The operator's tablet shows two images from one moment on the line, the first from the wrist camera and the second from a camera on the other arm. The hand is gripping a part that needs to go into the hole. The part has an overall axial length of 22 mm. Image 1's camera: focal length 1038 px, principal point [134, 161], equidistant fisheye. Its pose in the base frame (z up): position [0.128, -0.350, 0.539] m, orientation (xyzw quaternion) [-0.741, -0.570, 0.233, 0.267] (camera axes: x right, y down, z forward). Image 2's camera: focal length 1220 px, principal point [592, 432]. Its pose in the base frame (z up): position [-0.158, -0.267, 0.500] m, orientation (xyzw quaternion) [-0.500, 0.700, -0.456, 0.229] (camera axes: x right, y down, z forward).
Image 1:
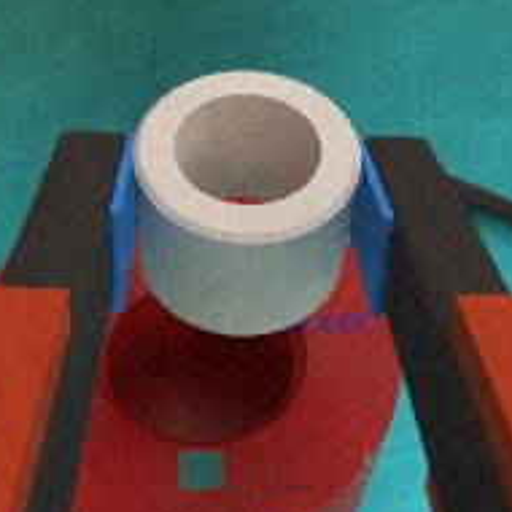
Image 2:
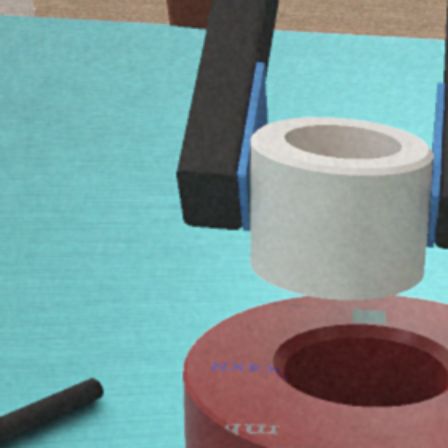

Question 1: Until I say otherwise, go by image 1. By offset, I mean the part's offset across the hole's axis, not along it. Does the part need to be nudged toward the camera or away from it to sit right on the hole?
Toward it
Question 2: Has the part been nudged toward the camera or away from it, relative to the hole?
Away from it
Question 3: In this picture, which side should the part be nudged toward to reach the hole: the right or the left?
It should be nudged toward the left.
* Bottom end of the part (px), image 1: [241, 248]
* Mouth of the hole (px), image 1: [199, 350]
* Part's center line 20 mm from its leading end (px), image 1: [246, 158]
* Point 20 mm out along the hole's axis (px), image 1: [201, 279]
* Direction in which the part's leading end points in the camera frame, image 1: [0.04, 0.66, 0.75]
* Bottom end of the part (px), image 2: [338, 265]
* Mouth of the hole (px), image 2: [367, 363]
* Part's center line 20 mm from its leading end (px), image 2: [343, 155]
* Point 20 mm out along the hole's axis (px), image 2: [373, 264]
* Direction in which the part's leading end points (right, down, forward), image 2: [-0.13, 0.87, 0.47]
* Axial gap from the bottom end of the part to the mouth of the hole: 21.3 mm
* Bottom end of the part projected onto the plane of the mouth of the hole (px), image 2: [334, 372]
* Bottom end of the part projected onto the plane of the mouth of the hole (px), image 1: [235, 325]
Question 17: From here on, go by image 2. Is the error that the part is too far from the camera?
No
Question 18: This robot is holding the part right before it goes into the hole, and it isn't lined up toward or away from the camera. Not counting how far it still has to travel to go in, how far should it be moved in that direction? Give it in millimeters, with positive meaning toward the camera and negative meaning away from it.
-4.7 mm
